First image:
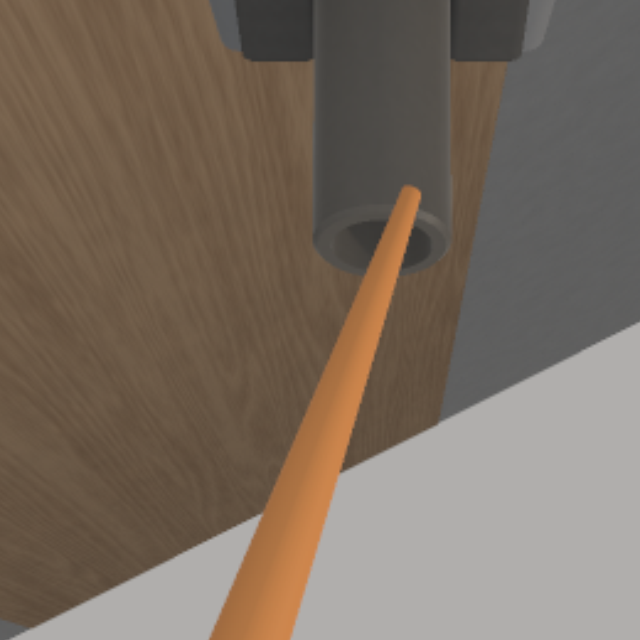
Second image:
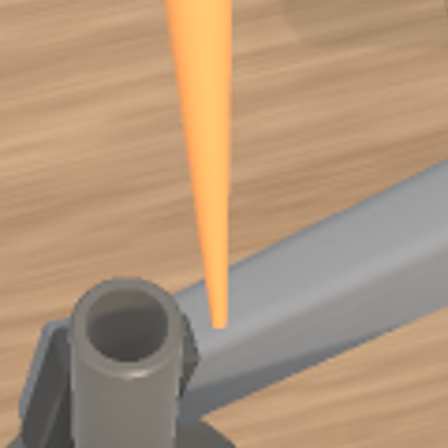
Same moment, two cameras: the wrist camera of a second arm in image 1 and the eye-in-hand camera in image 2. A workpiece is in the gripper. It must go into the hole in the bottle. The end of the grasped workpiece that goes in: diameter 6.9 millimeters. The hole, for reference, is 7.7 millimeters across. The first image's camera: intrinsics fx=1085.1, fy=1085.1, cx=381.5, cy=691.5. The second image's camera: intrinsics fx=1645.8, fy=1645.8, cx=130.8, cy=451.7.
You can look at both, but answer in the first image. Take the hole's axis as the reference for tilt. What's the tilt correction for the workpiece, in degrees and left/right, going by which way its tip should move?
19.2° left

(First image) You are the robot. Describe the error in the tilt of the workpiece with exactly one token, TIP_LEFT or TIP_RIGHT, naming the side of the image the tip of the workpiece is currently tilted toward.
TIP_RIGHT

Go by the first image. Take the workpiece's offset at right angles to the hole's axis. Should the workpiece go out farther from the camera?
Yes

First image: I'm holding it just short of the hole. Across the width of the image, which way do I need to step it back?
To the left.
